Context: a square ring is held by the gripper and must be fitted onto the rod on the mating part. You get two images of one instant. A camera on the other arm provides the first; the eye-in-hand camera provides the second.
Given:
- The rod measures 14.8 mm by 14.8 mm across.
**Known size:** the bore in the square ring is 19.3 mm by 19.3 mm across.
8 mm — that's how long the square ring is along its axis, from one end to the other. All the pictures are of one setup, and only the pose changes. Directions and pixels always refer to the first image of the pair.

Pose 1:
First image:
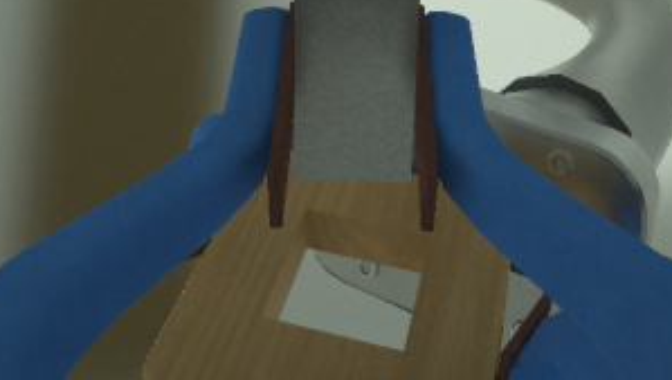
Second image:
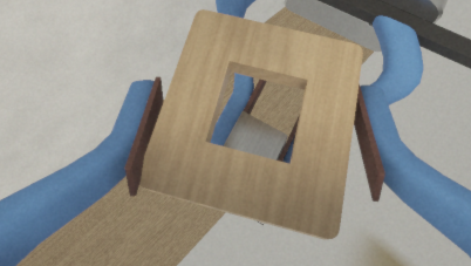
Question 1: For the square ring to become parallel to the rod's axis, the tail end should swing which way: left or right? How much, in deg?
left, 1°
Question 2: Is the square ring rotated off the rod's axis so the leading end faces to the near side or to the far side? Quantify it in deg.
near side, 2°
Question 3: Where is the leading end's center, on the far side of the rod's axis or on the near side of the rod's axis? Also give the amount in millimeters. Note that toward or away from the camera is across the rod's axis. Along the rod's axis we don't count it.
near side, 2.5 mm
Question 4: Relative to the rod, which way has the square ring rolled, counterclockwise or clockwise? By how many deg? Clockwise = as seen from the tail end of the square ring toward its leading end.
counterclockwise, 14°

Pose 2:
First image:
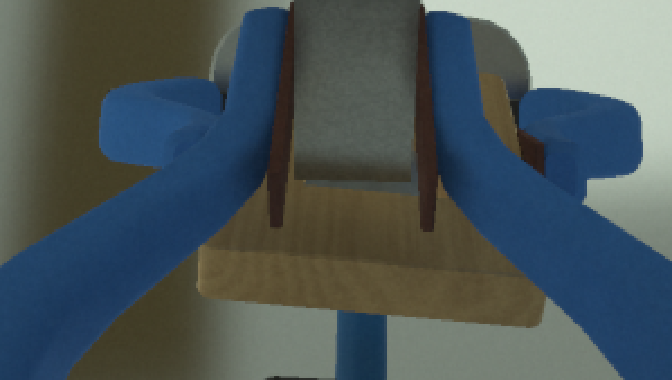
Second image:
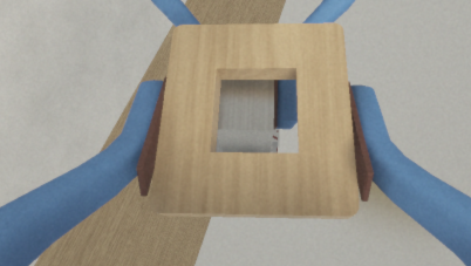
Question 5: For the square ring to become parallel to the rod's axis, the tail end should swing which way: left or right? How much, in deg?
right, 5°
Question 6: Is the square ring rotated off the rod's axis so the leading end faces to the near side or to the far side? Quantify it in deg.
far side, 1°
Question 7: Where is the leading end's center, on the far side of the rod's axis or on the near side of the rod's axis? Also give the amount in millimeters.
far side, 5.5 mm
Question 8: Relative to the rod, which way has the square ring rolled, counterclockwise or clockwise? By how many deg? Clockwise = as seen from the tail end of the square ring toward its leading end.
0°
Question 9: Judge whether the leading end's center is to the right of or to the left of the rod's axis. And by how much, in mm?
right, 3.2 mm
